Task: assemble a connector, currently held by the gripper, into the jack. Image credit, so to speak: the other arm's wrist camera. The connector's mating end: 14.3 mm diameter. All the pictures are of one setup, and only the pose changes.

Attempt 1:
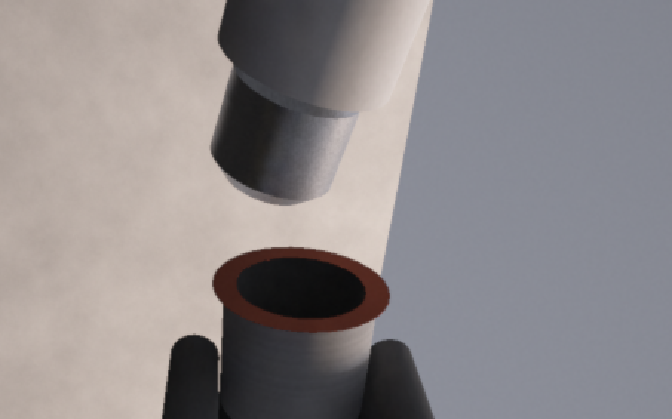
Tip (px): (265, 180)
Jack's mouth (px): (301, 286)
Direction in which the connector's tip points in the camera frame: [-0.30, 0.69, 0.66]

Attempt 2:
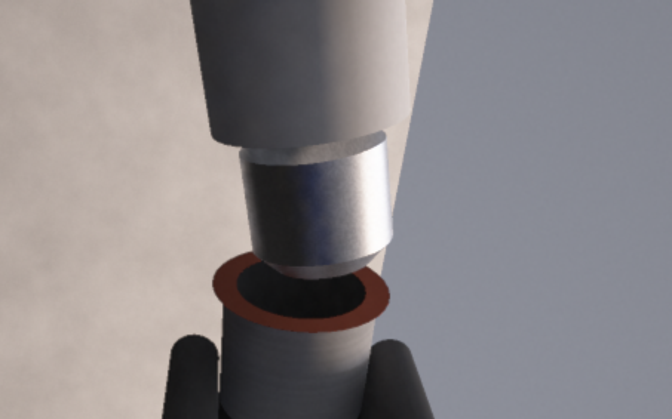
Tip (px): (324, 260)
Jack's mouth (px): (301, 286)
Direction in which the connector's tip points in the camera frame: [0.12, 0.85, 0.51]

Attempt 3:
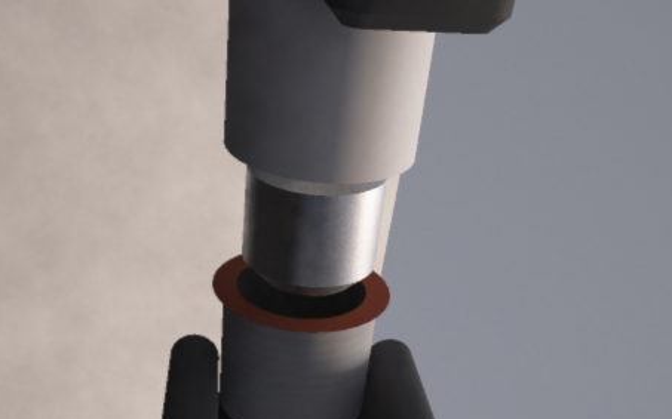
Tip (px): (306, 273)
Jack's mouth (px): (301, 286)
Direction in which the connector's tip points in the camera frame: [-0.07, 0.79, 0.61]

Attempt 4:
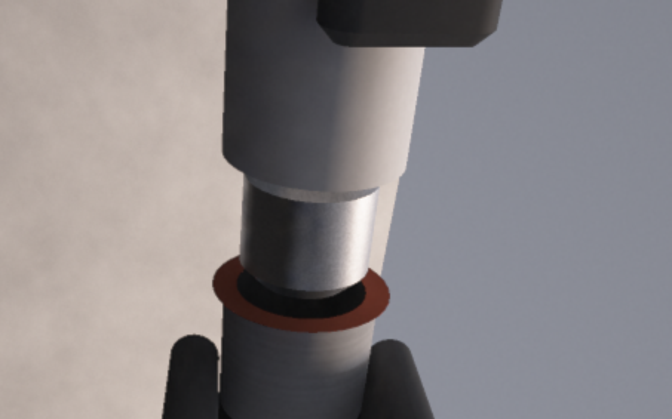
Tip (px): (302, 277)
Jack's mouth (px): (301, 286)
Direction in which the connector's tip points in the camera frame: [-0.07, 0.79, 0.61]

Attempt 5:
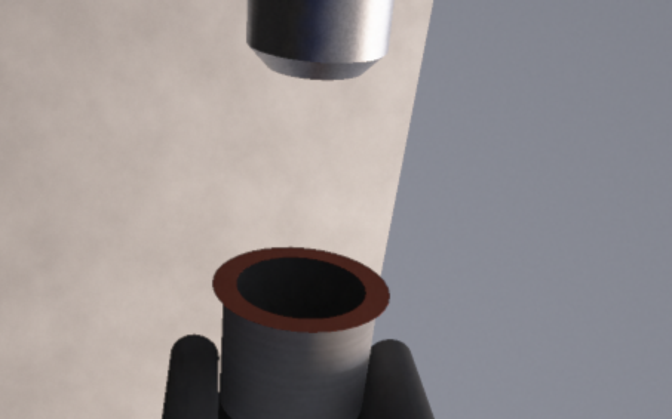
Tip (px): (315, 67)
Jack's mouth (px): (301, 286)
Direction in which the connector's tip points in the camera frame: [-0.06, 0.81, 0.58]
